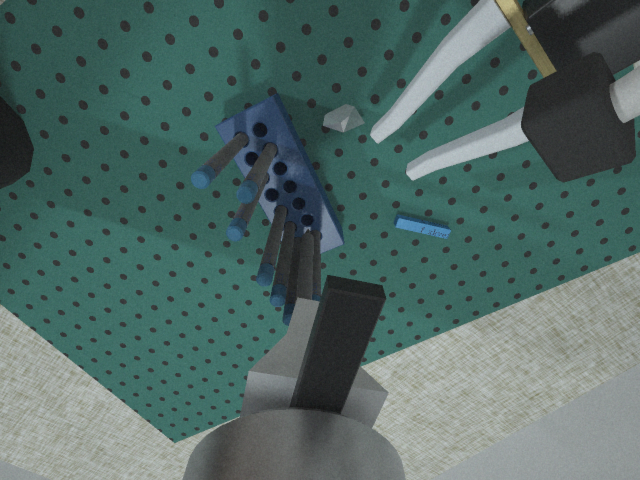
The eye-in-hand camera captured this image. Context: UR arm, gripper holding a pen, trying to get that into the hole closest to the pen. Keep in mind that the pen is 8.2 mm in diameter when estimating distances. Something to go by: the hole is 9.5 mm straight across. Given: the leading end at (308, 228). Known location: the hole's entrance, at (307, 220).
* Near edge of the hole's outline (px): (307, 214)
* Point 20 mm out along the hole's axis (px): (306, 232)
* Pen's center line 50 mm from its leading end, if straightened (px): (306, 264)
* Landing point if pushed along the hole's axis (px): (308, 222)
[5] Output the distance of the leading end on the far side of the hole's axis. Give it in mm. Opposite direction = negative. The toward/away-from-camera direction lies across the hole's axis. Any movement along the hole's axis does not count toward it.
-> 1.4
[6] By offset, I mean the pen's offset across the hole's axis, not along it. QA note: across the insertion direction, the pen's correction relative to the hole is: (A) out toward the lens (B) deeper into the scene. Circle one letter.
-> A
